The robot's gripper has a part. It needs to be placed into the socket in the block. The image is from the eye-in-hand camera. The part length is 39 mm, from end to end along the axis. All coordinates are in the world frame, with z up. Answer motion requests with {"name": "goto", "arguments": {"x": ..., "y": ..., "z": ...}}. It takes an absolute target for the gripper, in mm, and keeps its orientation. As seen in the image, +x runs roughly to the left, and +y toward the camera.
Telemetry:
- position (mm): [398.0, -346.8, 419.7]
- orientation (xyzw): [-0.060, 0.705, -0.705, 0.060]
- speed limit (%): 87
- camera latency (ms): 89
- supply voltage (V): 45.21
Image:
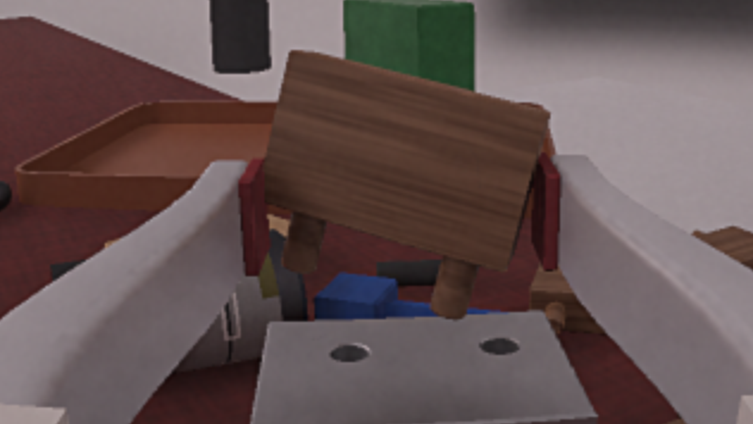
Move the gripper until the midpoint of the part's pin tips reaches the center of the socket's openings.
{"name": "goto", "arguments": {"x": 389.1, "y": -352.1, "z": 406.0}}
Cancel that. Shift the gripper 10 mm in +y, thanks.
{"name": "goto", "arguments": {"x": 398.0, "y": -336.8, "z": 419.7}}
